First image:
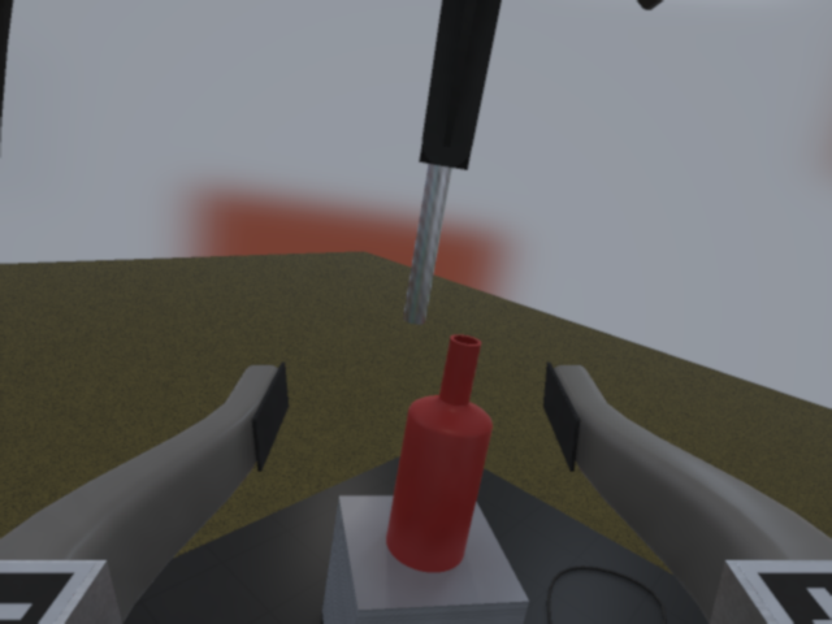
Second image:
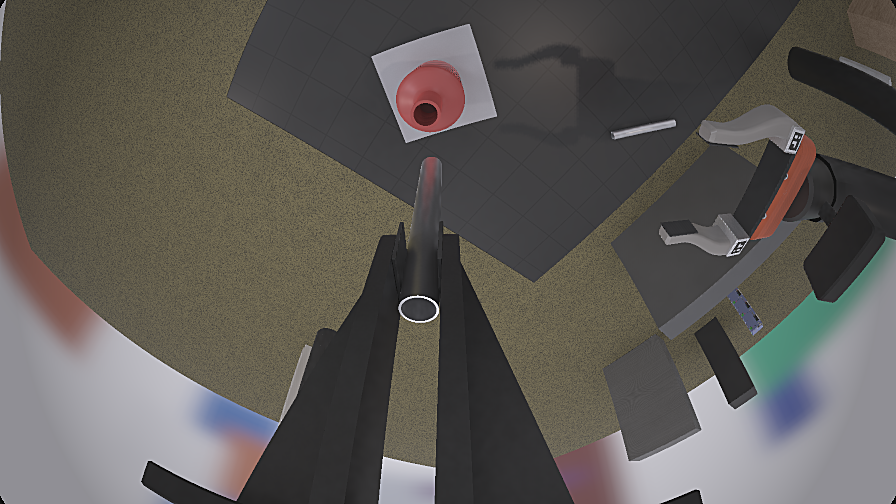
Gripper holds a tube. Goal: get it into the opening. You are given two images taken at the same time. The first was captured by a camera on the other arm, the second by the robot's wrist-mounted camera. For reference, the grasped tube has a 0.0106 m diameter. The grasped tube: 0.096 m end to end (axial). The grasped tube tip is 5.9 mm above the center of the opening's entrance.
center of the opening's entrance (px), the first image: (465, 340)
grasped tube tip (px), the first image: (413, 320)
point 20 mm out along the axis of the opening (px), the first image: (473, 300)
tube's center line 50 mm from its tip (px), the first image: (431, 215)
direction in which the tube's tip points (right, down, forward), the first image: [-0.16, 0.95, 0.28]
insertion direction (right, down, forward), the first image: [-0.16, 0.95, 0.27]
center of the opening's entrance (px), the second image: (425, 114)
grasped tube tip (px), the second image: (431, 166)
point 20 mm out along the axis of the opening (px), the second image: (422, 124)
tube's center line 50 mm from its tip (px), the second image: (426, 217)
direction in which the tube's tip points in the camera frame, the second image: [-0.01, -0.61, 0.79]
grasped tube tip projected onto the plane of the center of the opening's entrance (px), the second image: (432, 162)
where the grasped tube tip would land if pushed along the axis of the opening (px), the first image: (411, 332)
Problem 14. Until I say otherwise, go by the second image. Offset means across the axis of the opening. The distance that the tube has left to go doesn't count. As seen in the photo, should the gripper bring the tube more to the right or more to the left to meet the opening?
It should bring it more to the left.
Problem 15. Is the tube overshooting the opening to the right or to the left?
right
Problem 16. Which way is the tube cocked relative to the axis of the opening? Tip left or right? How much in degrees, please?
left, 1 degree
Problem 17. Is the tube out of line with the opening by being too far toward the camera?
No
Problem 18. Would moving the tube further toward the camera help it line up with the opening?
Yes
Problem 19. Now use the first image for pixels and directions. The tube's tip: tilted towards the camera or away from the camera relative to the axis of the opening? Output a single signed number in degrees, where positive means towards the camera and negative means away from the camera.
-1
